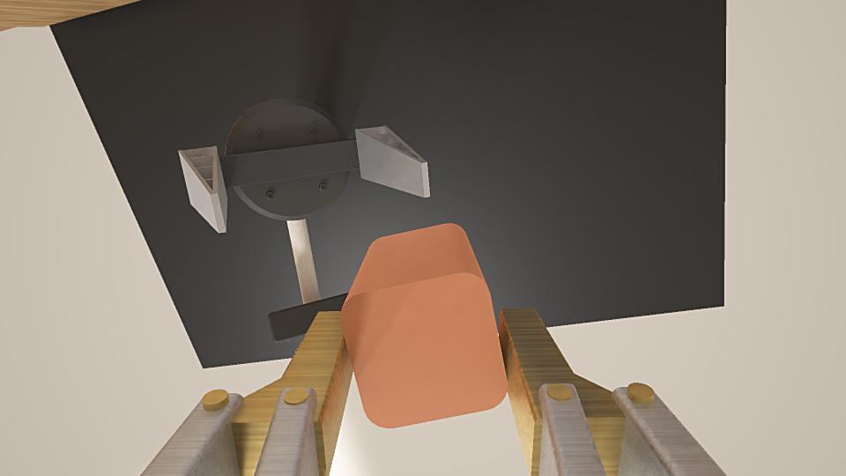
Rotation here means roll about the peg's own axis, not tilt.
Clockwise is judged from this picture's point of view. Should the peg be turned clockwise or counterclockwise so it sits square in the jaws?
clockwise
